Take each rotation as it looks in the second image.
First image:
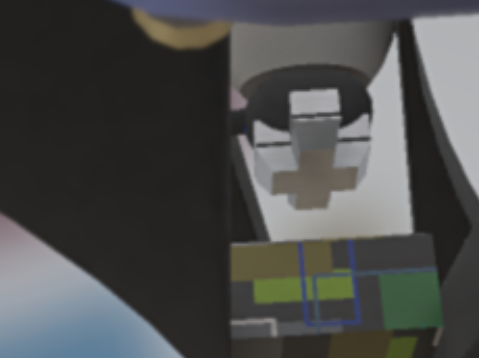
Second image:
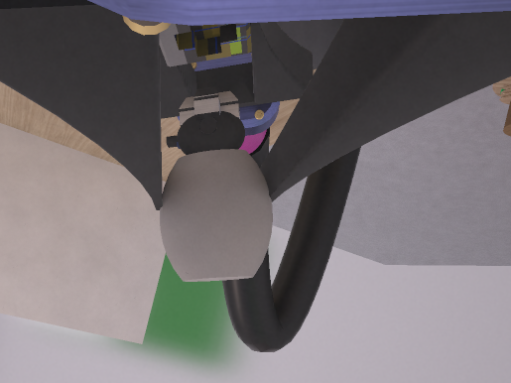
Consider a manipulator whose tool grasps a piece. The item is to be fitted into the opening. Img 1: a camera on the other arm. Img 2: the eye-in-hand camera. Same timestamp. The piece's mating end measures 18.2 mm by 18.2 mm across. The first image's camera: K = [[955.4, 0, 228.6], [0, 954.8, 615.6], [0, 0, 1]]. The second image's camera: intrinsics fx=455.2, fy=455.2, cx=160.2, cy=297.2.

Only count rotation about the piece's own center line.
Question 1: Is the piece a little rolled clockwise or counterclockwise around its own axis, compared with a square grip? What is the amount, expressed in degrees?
counterclockwise, 12°
